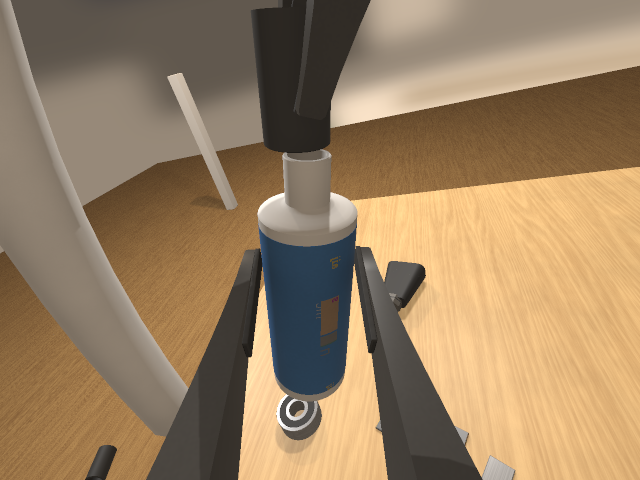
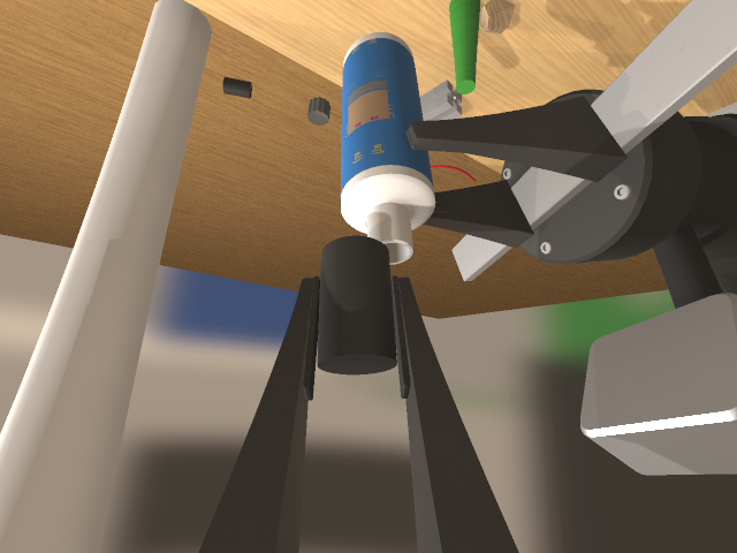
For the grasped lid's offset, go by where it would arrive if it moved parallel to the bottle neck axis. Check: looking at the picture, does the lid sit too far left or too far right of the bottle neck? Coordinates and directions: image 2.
Too far left
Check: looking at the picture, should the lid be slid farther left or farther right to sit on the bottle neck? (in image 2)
Farther right
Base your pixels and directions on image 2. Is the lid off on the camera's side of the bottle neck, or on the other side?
the camera's side
